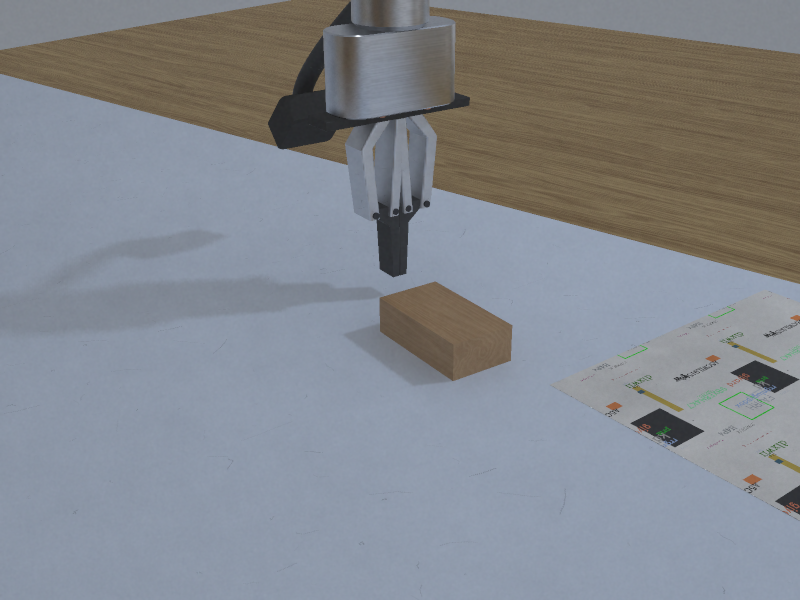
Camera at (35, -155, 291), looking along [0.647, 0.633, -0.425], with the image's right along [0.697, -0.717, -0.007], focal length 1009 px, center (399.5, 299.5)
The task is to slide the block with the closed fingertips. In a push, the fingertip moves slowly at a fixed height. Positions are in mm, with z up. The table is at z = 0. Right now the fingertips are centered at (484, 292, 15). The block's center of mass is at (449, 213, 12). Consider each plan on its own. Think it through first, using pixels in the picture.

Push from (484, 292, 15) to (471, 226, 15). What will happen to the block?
Center of mass: (443, 328)
Path: (393, 271) to (452, 306)
Looking along the push, its line passes 19 mm left of the center of mass.
Pushing on the left turns it clockwise.
Answer: It slides, and turns clockwise by about 15° (seen from above).

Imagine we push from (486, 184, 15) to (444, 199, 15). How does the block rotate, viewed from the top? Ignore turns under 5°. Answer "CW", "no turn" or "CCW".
Center of mass: (443, 328)
Path: (518, 319) to (456, 334)
Looking along the push, its line passes 15 mm left of the center of mass.
Pushing on the left turns it clockwise.
Answer: CW

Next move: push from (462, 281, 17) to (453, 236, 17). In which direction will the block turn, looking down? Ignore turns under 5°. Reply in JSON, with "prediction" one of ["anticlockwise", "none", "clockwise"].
Center of mass: (443, 328)
Path: (381, 283) to (420, 307)
Looking along the push, its line passes 1 mm right of the center of mass.
That leaves almost no lever to turn it.
Answer: {"prediction": "none"}
